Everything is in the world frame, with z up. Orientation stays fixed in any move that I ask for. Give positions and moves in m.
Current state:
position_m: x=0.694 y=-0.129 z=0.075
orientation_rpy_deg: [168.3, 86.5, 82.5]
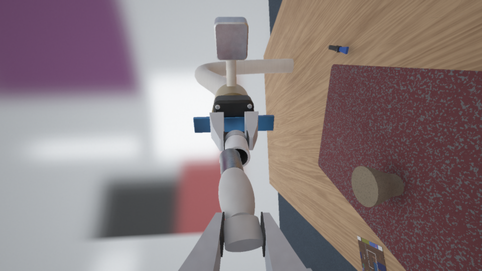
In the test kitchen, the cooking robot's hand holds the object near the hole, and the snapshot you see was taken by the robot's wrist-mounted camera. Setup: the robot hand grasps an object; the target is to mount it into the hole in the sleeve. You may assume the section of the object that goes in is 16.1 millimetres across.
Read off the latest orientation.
[168.3, 86.5, 82.5]

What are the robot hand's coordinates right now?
x=0.694 y=-0.129 z=0.075

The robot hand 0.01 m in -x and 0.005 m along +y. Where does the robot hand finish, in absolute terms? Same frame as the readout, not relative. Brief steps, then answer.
Now at x=0.694 y=-0.129 z=0.075
Move by x=-0.010 y=0.005 z=0.000
x: 0.694 - 0.010 = 0.684
y: -0.129 + 0.005 = -0.124
z: 0.075 + 0.000 = 0.075
Answer: x=0.684 y=-0.124 z=0.075
